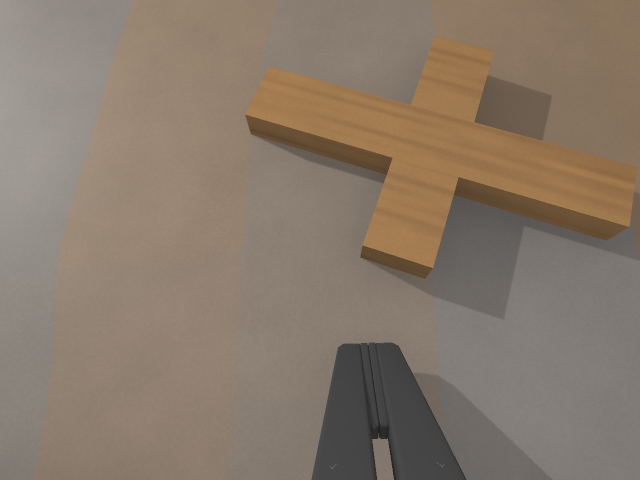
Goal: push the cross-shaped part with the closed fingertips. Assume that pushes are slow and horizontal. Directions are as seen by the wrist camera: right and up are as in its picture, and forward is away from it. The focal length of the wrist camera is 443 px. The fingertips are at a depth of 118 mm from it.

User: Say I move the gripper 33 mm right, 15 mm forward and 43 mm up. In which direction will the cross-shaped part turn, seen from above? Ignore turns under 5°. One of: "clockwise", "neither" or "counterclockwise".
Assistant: counterclockwise
